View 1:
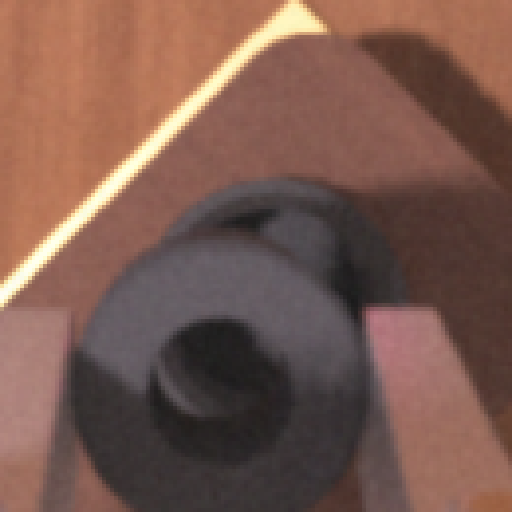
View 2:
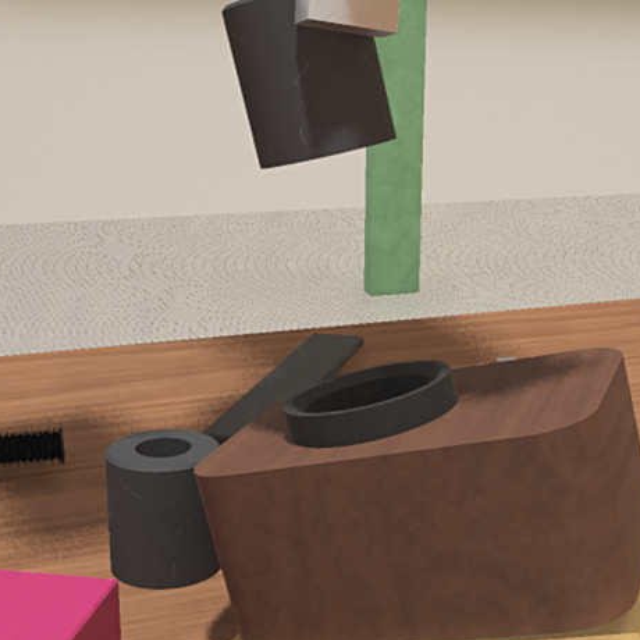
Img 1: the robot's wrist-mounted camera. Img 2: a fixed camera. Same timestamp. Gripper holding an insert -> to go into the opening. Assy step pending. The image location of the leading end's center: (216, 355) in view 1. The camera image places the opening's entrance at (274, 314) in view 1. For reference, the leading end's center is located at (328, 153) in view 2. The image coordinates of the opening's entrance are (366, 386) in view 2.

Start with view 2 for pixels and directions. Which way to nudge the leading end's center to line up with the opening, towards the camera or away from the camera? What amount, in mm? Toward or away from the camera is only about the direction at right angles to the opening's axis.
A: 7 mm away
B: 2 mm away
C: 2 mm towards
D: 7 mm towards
A
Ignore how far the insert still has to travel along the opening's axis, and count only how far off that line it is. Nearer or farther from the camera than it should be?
nearer
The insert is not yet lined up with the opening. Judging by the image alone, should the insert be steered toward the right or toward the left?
Toward the left
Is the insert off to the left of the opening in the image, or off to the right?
It's off to the right.
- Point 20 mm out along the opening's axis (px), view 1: (283, 330)
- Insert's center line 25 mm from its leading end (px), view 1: (220, 389)
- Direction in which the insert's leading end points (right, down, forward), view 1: [0.00, 0.02, 1.00]
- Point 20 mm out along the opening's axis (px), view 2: (339, 278)
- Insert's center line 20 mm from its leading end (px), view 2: (299, 31)
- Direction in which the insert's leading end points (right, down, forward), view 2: [0.21, 0.95, 0.22]
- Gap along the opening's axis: 42 mm
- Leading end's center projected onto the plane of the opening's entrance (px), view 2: (386, 390)
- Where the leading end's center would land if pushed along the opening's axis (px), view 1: (210, 318)
